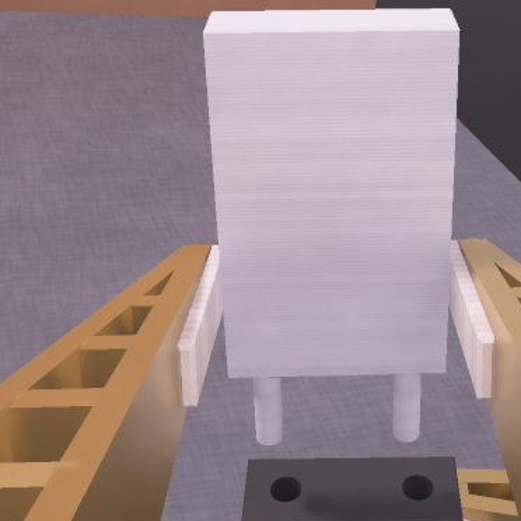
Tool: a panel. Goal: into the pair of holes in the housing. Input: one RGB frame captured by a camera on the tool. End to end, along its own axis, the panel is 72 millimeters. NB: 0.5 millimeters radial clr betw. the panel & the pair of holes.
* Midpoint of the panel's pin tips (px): (338, 437)
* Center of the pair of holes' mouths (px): (351, 488)
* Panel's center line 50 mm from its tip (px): (333, 166)
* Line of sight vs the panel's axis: 48 deg
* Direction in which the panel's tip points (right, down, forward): [0.00, 0.92, 0.40]
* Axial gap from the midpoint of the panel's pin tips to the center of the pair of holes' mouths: 11.9 mm
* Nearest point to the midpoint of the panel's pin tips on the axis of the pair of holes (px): (351, 437)
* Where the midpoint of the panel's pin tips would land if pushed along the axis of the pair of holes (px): (338, 487)
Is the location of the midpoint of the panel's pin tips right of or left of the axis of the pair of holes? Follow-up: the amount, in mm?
Left, 2.2 mm
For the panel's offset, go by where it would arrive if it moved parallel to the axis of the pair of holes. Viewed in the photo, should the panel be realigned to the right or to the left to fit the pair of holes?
Right
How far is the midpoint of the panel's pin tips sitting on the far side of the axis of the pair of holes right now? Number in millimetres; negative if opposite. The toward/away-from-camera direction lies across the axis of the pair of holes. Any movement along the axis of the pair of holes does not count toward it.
+0.1
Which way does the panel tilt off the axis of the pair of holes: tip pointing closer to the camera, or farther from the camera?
Closer
